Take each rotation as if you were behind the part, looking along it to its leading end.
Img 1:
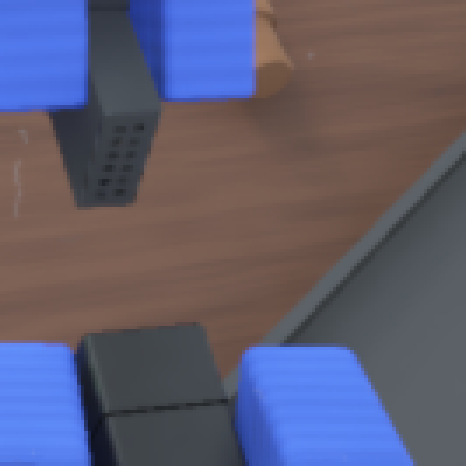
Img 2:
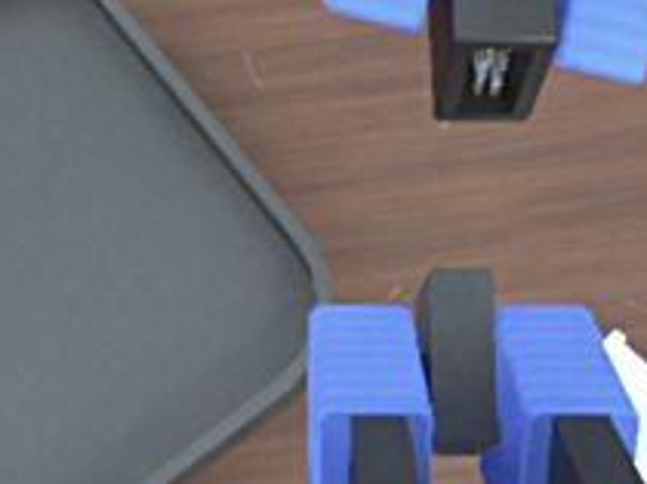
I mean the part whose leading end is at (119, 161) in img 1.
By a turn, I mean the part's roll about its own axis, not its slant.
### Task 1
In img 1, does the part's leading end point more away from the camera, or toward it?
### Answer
Toward
